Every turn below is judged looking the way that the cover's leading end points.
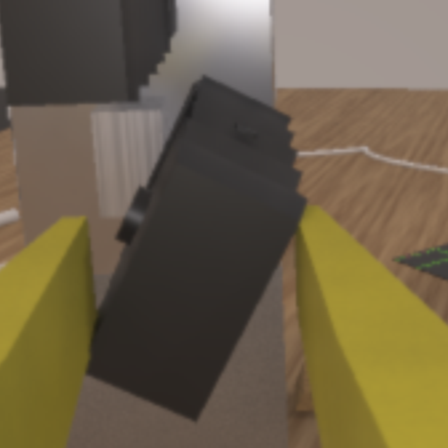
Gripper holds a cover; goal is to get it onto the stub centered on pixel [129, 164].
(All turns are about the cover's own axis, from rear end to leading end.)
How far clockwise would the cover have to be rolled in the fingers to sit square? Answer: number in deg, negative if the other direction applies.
-28
